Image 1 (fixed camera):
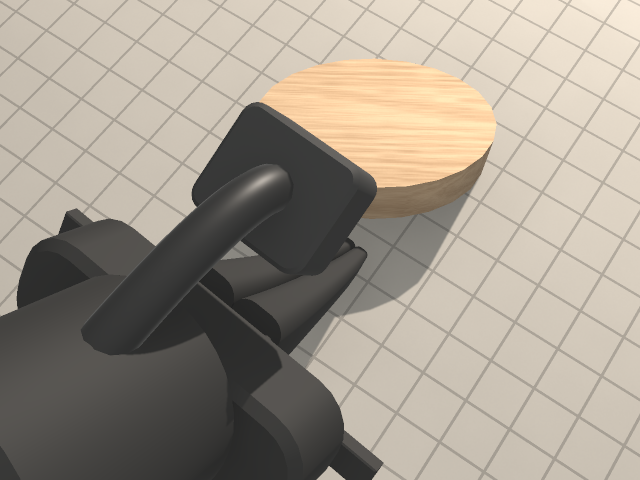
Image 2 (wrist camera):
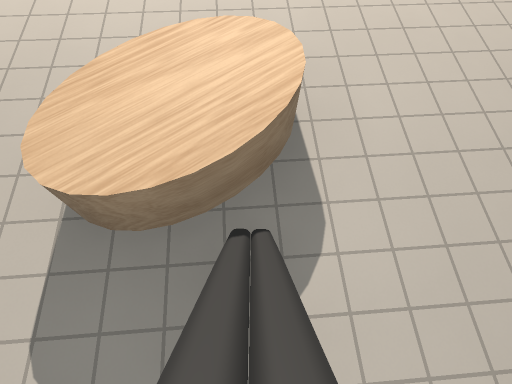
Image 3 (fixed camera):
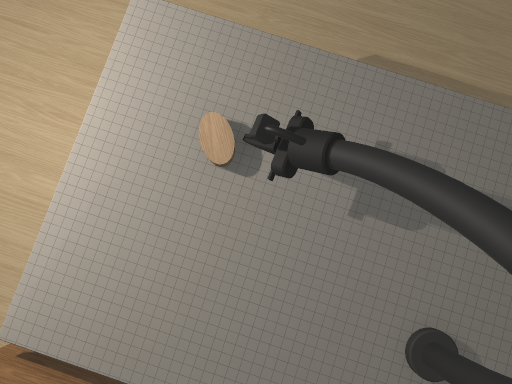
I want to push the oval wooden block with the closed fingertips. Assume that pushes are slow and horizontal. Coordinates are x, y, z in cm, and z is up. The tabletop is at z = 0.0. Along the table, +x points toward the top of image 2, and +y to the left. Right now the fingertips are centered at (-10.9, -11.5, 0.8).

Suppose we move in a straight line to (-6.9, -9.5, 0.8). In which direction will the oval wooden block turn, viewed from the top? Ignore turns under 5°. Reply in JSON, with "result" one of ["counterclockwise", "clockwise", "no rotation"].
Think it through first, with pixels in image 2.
The push goes from (250, 244) to (200, 146).
In image 2, it goes mostly up.
The center of mass is at (184, 118). Projected to the push's height, it's at (188, 129).
The push's line passes through the center of mass.
Pushing up, through the center of mass, slides it with almost no turn.
Answer: {"result": "no rotation"}
